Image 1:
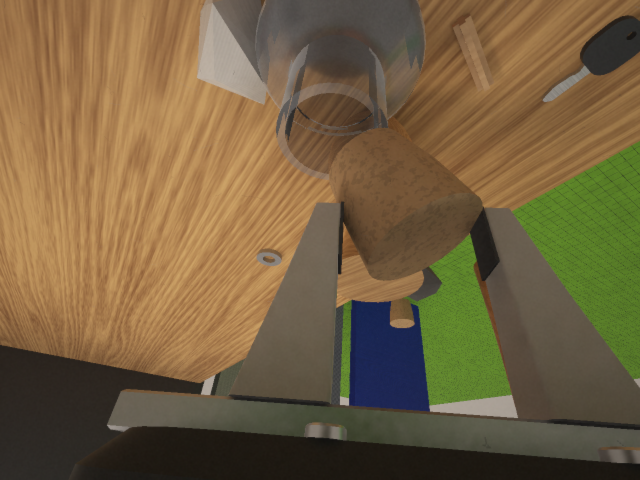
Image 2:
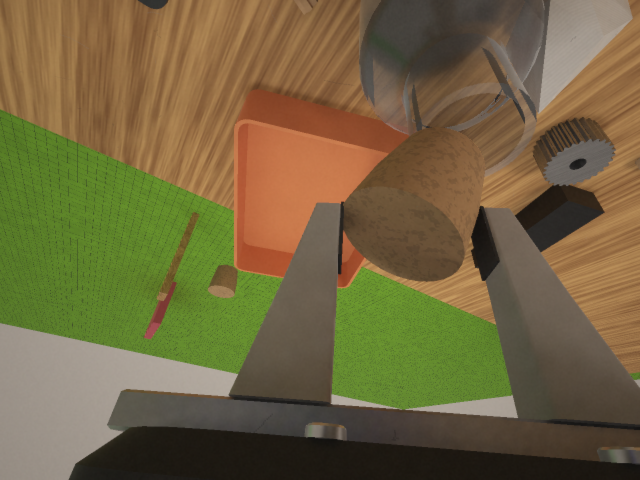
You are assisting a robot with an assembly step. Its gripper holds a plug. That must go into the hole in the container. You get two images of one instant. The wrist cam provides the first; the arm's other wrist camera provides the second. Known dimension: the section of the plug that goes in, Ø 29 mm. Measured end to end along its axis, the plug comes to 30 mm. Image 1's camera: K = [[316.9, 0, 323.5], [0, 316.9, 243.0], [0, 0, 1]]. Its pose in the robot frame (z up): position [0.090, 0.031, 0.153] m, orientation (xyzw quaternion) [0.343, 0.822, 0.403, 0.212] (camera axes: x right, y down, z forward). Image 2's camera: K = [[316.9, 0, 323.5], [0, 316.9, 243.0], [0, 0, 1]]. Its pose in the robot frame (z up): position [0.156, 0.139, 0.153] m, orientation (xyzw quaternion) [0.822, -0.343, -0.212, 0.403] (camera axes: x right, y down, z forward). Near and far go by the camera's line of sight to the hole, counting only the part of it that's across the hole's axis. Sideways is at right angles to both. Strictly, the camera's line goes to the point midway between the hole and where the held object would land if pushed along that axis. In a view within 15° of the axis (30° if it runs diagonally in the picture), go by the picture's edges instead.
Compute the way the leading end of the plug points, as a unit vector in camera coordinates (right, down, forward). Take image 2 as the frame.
[0.52, -0.70, 0.50]
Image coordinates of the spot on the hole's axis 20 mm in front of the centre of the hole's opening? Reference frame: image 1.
x=327, y=182
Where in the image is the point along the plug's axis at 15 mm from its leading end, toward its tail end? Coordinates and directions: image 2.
x=419, y=199
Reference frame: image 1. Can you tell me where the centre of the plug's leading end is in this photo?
x=367, y=166
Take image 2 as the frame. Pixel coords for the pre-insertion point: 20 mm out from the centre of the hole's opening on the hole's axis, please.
x=484, y=185
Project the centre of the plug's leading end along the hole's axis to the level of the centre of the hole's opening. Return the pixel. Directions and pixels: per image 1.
x=367, y=138
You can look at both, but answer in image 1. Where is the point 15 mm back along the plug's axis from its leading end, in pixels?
x=393, y=200
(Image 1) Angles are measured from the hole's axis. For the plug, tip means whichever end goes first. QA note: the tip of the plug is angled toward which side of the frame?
Left
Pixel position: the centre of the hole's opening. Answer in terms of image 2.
x=470, y=139
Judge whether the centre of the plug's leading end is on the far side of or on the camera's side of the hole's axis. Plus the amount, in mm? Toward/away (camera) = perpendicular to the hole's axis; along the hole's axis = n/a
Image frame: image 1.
0.0 mm
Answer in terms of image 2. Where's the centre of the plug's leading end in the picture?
x=438, y=166
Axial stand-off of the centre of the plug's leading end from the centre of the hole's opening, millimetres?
12.8 mm
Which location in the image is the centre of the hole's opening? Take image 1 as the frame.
x=331, y=138
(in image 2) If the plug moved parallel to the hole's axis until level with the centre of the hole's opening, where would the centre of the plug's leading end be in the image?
x=432, y=139
